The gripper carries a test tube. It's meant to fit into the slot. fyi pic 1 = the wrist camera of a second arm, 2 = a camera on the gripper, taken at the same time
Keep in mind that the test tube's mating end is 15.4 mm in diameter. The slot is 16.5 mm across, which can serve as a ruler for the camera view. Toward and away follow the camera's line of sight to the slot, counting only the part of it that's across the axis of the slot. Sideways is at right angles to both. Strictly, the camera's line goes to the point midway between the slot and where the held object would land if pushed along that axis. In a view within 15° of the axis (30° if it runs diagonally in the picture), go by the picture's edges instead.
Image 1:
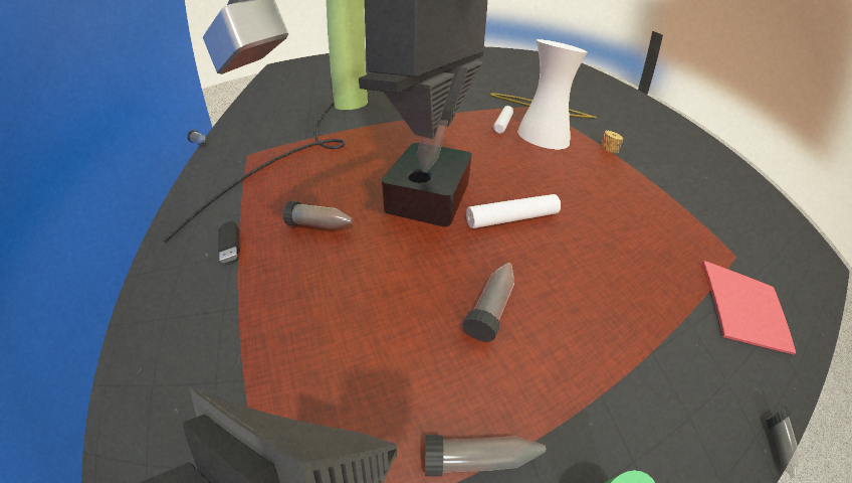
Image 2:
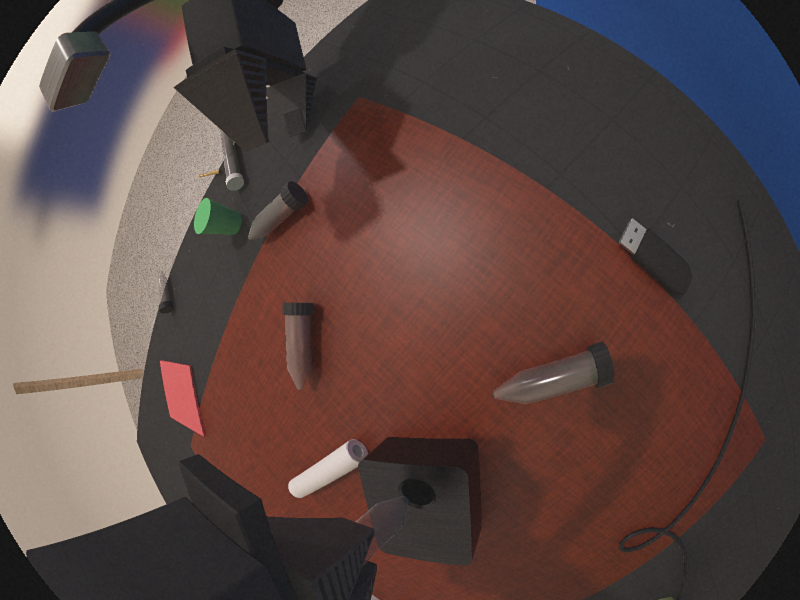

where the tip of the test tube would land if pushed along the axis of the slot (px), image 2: x=409, y=492
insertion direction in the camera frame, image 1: [-0.03, 0.72, 0.69]
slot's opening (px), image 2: x=416, y=494
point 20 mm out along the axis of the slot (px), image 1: x=419, y=152

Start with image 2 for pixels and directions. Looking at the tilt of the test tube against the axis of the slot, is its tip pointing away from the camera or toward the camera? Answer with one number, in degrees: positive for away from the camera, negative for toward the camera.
-7

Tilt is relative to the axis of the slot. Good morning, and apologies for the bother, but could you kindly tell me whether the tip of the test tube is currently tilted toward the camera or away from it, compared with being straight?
Toward
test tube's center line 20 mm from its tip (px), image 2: x=379, y=524
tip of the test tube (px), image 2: x=405, y=498
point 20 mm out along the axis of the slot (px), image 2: x=399, y=519
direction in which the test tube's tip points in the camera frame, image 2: [0.54, -0.06, 0.84]
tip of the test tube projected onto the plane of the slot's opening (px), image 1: x=424, y=177
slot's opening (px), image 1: x=419, y=175
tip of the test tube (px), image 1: x=424, y=171

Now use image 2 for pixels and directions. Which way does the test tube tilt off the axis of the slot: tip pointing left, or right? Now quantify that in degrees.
right, 7°

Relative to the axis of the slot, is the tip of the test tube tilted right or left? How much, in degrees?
right, 7°
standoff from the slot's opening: 5.1 mm
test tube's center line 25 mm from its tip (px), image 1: x=431, y=141

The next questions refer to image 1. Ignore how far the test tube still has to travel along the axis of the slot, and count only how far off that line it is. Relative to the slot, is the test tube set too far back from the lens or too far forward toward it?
Too far forward toward the lens, 1.5 mm.

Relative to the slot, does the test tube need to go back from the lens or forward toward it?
Back from the lens, 1.5 mm.
